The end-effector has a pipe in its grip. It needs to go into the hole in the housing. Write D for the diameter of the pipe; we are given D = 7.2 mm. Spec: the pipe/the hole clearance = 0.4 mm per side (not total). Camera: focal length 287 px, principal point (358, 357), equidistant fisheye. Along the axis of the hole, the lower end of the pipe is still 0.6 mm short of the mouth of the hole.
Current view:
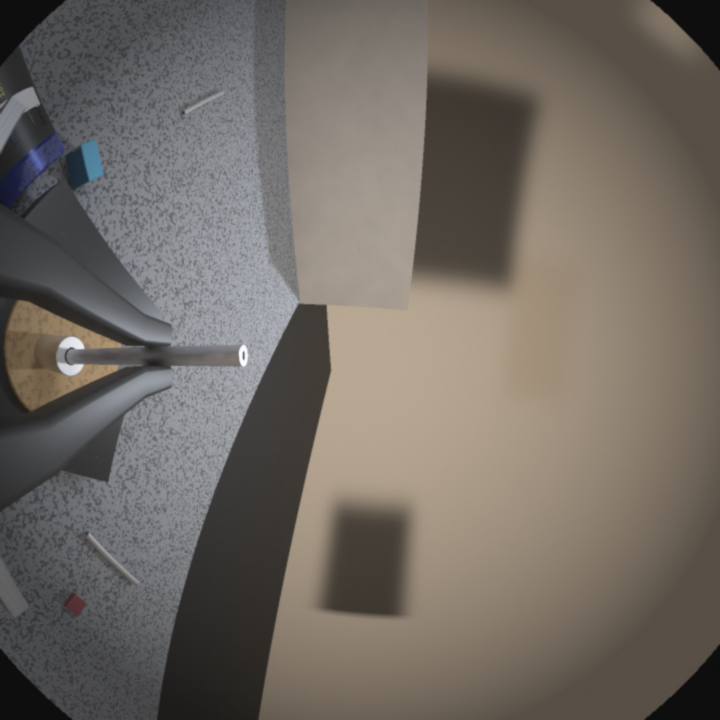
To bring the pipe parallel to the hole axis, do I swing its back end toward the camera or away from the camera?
toward

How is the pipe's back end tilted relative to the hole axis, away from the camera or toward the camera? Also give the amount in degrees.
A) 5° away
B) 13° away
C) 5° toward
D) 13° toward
A

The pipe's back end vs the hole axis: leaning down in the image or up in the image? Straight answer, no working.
up

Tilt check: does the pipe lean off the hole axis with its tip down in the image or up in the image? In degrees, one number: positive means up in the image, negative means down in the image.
-5

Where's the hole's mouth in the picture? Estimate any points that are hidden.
(71, 356)

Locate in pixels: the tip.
(71, 356)

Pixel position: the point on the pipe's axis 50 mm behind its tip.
(136, 356)

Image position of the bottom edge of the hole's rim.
(70, 364)

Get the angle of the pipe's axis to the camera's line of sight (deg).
34°

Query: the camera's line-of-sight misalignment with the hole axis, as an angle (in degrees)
29°

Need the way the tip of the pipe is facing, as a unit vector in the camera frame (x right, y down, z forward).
[-1.00, 0.00, -0.02]

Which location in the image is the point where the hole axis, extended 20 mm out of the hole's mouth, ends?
(90, 359)

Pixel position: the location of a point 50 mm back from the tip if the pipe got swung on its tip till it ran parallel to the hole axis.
(128, 366)

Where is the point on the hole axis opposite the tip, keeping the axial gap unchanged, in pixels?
(72, 356)

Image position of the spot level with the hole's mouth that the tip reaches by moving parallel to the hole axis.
(71, 356)
